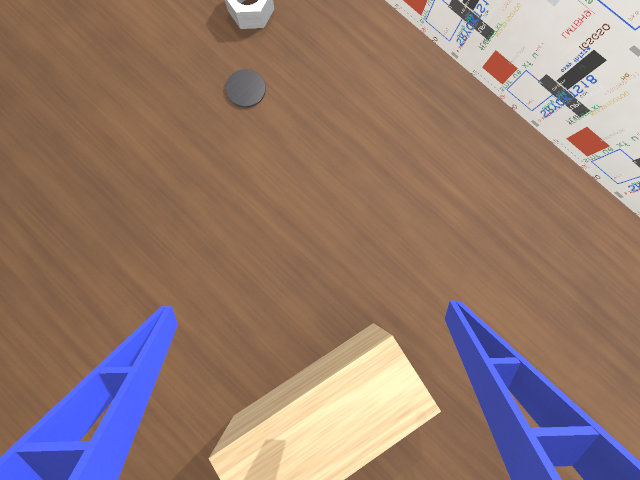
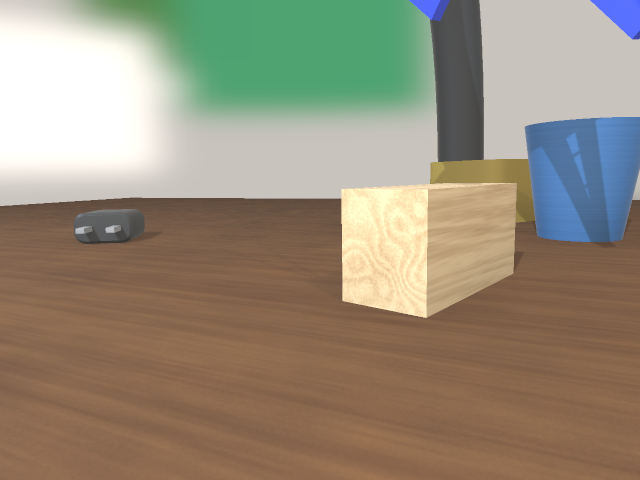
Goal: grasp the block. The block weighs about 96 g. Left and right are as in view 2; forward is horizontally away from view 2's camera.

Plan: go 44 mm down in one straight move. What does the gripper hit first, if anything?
Nothing
